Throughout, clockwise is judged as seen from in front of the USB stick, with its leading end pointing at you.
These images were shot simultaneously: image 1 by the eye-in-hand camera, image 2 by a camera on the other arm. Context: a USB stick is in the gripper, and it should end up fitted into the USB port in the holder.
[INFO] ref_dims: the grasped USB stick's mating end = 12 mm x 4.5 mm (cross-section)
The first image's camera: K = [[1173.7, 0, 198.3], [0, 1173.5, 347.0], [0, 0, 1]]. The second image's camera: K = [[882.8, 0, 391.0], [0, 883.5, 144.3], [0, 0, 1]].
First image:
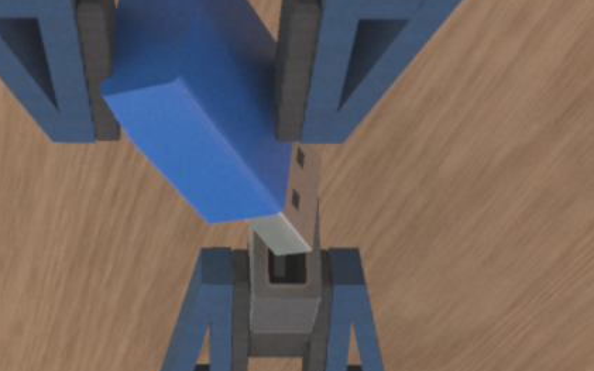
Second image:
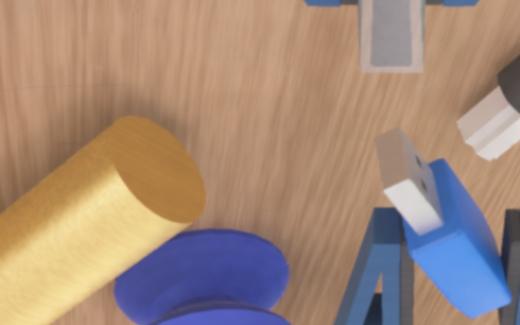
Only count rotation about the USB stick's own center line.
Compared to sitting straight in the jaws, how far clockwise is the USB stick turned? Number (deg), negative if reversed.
-8
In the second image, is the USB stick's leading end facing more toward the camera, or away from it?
toward
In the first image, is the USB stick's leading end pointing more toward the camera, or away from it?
away
